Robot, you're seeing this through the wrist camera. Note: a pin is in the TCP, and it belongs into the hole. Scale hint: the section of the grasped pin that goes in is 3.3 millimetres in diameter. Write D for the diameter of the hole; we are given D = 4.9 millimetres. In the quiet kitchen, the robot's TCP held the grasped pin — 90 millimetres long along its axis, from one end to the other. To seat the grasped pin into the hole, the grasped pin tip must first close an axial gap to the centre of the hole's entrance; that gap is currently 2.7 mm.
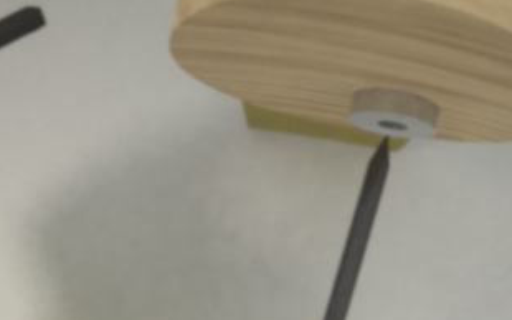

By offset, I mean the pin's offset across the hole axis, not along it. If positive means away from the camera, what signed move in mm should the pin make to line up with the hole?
+3.7 mm

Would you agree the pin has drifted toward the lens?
Yes

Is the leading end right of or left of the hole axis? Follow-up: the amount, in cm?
0.05 cm left

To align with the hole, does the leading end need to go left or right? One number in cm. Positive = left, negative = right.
-0.05

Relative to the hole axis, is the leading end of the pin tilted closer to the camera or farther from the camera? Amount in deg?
2° farther
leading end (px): (387, 135)
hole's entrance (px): (392, 125)
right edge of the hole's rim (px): (408, 128)
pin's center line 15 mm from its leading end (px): (360, 228)
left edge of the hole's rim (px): (376, 122)
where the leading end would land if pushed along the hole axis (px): (389, 118)
